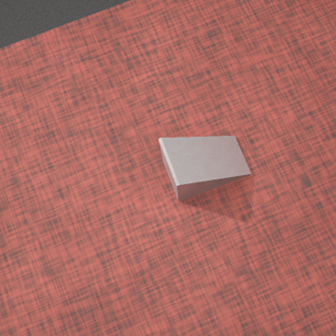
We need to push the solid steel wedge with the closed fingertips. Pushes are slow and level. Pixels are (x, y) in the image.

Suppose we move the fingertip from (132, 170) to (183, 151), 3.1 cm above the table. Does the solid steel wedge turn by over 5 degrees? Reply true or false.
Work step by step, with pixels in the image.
In the image, it goes mostly right.
The center of mass is at (197, 166). Projected to the push's height, it's at (197, 160).
The push's line passes above the center of mass.
Pushing right, above the center of mass, turns it clockwise.
Answer: true
